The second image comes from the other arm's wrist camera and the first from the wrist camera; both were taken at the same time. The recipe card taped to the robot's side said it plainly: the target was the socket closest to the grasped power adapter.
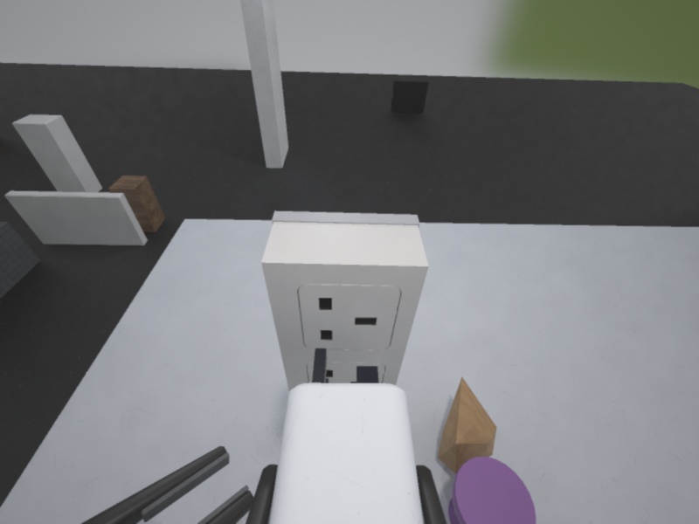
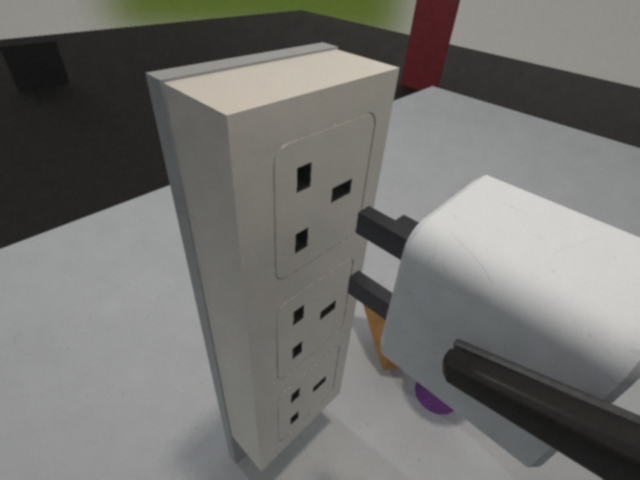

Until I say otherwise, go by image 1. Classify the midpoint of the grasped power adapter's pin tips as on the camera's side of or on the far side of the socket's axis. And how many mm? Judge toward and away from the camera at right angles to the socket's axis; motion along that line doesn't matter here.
Far side, 2.0 mm
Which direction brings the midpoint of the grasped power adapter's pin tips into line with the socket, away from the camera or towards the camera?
Towards
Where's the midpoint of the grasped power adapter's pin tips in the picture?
[347, 367]
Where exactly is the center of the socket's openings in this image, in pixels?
[348, 320]
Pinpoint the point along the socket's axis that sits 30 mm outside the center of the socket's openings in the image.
[347, 389]
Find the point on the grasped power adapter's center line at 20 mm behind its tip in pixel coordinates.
[347, 422]
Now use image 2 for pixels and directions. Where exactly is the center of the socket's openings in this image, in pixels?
[325, 199]
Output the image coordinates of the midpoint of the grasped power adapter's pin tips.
[377, 236]
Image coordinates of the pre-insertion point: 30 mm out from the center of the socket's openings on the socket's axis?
[408, 247]
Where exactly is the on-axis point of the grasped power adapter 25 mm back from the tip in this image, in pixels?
[459, 284]
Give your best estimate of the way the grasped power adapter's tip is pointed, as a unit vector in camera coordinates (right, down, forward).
[-0.72, -0.47, 0.51]
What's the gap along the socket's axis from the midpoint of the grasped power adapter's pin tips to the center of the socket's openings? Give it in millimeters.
20.4 mm
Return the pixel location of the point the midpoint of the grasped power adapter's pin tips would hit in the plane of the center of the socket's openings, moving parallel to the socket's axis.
[324, 204]
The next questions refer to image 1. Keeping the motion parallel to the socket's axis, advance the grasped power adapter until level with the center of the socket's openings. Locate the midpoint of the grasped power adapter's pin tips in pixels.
[347, 323]
